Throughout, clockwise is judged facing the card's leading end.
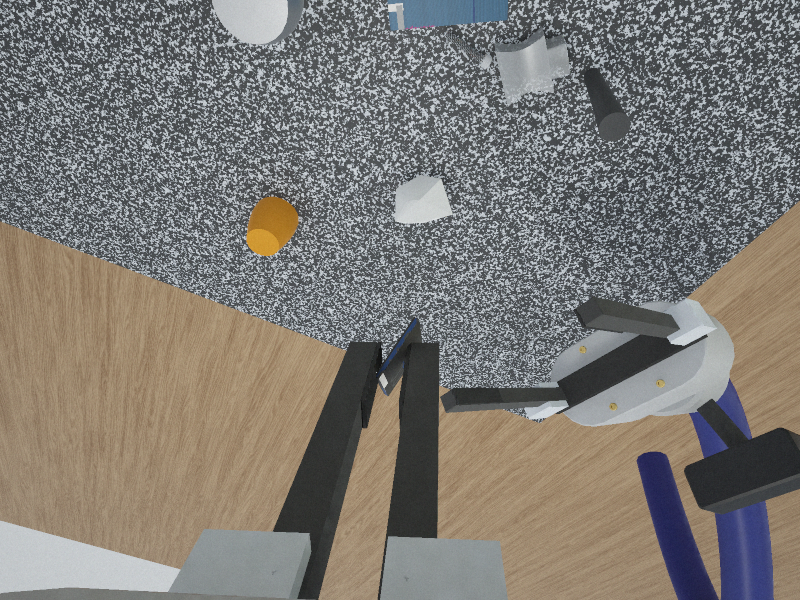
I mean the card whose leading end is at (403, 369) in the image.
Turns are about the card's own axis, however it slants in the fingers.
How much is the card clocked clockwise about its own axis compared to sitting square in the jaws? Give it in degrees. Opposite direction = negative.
-32
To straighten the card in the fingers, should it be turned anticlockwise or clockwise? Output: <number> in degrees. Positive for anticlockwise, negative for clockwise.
-32
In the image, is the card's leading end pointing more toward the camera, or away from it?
Away
